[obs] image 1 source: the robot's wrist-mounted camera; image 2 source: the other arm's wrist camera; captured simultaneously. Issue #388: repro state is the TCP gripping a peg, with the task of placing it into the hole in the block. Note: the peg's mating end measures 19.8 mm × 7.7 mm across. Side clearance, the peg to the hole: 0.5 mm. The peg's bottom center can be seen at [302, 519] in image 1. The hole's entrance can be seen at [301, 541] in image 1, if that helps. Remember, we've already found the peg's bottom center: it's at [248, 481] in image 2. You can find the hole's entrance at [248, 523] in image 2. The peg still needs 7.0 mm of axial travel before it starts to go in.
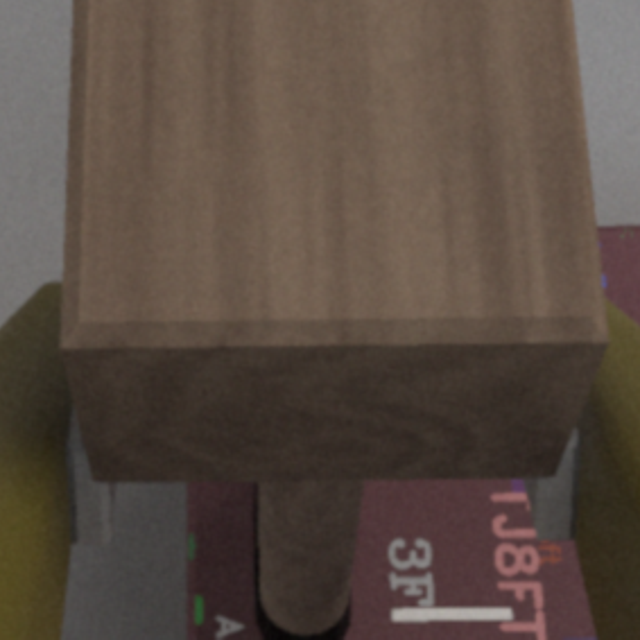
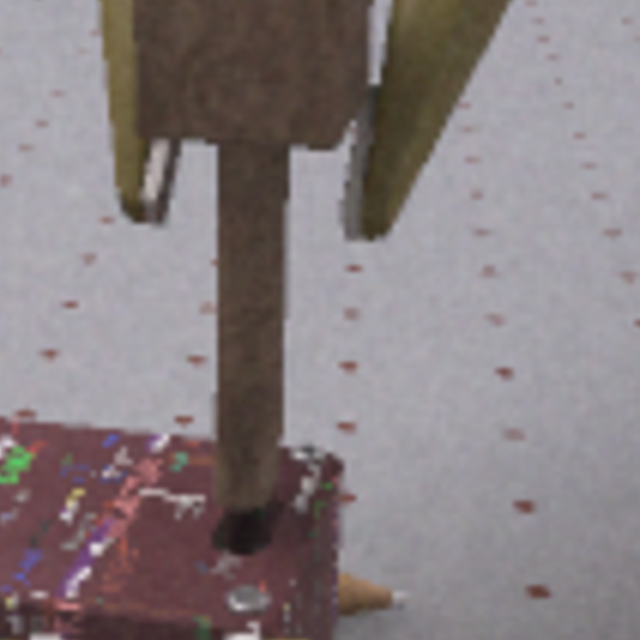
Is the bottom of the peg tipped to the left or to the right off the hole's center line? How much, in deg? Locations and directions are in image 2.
0°
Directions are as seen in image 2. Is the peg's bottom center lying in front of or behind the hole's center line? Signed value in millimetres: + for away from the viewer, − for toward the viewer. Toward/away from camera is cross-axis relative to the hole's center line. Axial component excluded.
0.0
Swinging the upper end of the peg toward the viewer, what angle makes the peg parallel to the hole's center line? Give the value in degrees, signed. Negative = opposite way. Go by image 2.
0
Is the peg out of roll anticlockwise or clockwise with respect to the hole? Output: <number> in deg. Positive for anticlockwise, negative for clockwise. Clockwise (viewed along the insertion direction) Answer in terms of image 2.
0
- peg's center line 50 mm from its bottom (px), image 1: [314, 304]
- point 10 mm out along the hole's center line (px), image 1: [302, 509]
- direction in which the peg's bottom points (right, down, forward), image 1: [0.02, 0.51, 0.86]
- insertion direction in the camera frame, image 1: [0.02, 0.51, 0.86]
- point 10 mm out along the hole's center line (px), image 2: [249, 463]
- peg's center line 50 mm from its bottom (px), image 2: [254, 159]
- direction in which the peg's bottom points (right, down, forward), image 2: [0.02, 0.93, 0.37]
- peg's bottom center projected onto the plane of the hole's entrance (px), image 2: [247, 523]
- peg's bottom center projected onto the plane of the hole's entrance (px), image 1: [301, 541]
